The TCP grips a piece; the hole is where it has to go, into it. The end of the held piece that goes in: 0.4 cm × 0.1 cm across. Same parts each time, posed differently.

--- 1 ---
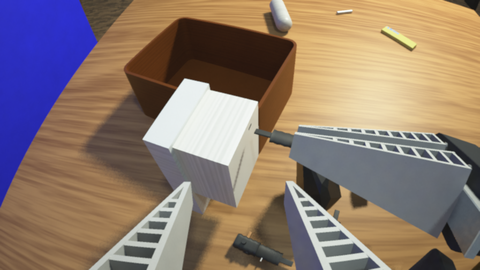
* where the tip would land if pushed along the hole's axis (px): [249, 129]

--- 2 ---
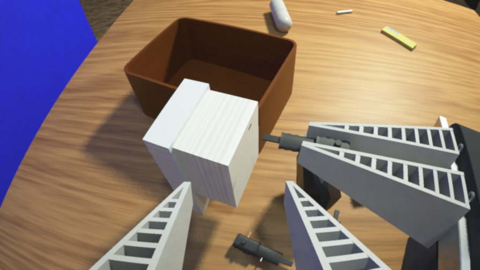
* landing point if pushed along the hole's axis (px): [247, 132]

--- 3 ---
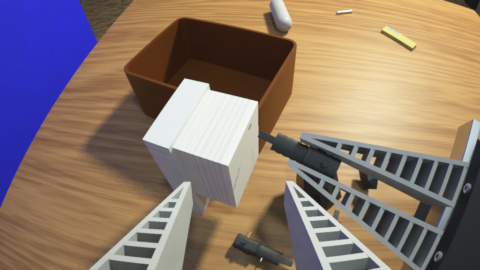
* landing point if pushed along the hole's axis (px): [249, 130]

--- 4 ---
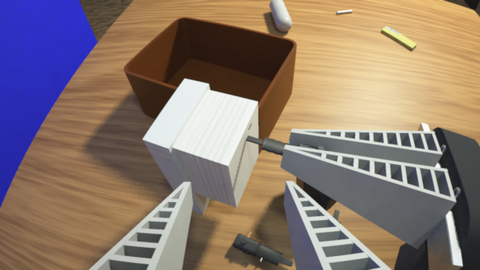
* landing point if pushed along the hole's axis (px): [246, 137]

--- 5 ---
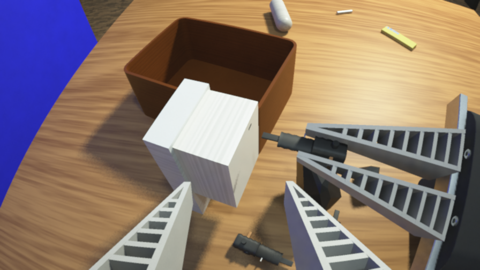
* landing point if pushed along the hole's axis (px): [249, 131]

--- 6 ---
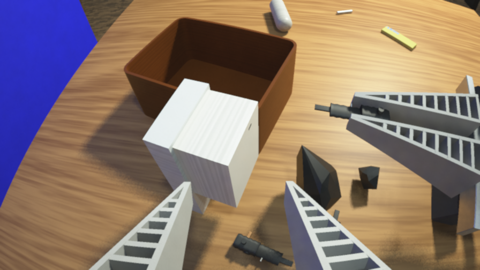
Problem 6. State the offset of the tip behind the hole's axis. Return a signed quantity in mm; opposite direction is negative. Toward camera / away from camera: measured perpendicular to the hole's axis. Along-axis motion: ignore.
18.6
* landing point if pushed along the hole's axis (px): [265, 94]

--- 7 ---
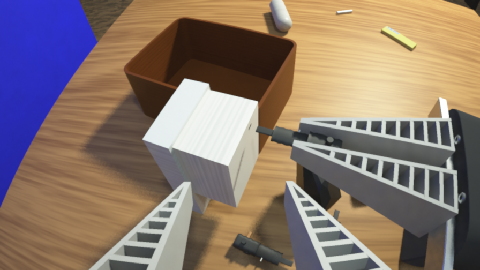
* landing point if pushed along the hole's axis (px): [249, 126]
